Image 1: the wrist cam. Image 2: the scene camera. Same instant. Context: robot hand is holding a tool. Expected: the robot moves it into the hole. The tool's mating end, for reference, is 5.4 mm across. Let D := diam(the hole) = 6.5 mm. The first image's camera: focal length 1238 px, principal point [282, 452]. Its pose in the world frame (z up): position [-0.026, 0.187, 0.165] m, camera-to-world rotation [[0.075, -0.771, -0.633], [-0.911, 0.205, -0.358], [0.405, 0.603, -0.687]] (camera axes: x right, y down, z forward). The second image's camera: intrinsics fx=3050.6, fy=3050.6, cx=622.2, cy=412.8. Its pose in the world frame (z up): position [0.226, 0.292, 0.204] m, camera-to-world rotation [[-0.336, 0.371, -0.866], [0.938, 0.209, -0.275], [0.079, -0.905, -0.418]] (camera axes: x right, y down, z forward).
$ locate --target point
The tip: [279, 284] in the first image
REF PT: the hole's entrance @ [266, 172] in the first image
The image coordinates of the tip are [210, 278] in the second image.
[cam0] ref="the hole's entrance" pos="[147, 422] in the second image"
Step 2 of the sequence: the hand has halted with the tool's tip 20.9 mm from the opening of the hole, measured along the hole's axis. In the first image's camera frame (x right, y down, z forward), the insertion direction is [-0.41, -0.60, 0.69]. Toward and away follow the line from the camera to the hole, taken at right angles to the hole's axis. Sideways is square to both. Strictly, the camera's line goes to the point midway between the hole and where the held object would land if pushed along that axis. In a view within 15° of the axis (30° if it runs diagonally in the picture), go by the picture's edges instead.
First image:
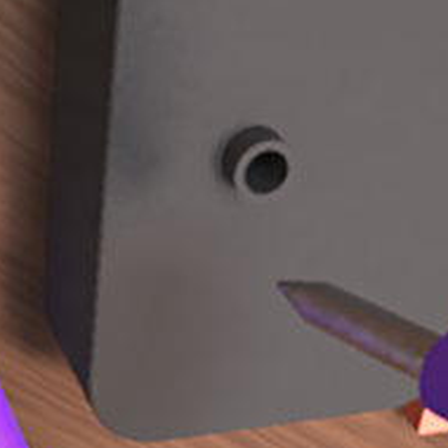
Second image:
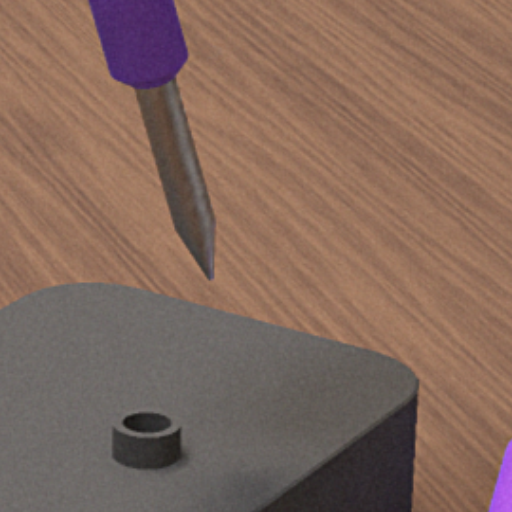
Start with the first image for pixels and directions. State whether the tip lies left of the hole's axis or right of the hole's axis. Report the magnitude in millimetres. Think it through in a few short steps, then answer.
Tip at [279, 284], hole at [266, 172]
Gap along the axis ≈ 20.9 mm
Pushed straight in, it lands at [215, 203]
Its miss has a component of 58.8 px left
Scale that way ≈ 7.6 px/mm
Offset = 58.8 / 7.6 = 7.7 mm
Answer: left, 7.7 mm
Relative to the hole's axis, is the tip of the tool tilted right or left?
left
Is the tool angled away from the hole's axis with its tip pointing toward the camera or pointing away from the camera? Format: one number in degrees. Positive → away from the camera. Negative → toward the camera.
2
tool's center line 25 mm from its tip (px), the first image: [416, 351]
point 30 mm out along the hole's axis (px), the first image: [369, 288]
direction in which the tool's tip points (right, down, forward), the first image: [-0.58, -0.38, 0.72]
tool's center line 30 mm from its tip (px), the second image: [151, 72]
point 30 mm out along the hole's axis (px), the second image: [150, 211]
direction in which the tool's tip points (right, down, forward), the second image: [0.18, 0.84, 0.52]
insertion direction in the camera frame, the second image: [-0.08, 0.91, 0.42]
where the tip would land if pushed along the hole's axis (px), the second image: [207, 424]
